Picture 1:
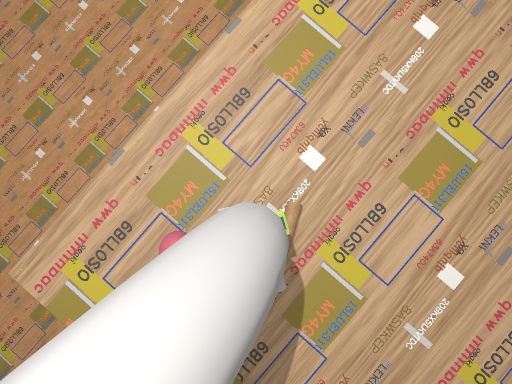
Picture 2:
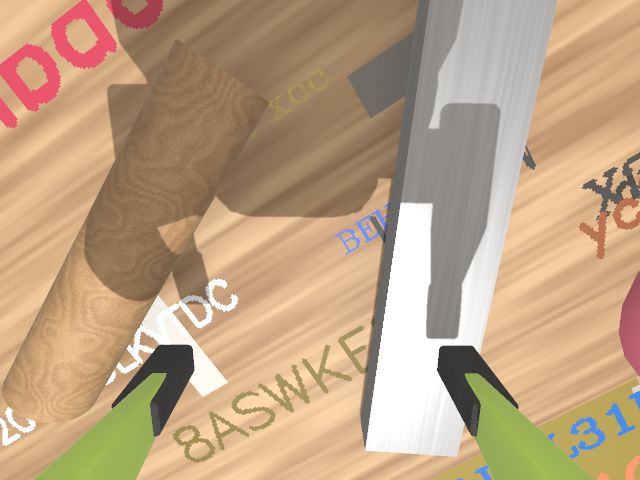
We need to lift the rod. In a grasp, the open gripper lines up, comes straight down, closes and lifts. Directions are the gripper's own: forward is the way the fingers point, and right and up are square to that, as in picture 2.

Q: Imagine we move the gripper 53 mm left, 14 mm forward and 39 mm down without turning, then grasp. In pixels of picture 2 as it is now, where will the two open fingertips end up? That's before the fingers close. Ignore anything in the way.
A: (58, 438) and (258, 438)

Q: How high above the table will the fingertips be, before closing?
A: 10 mm

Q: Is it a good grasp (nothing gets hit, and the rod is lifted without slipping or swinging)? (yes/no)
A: no

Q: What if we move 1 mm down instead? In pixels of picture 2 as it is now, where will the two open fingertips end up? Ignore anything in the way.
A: (194, 362) and (437, 363)

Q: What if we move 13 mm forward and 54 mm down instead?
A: (218, 476) and (412, 476)

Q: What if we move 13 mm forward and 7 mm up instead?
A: (206, 315) and (426, 315)
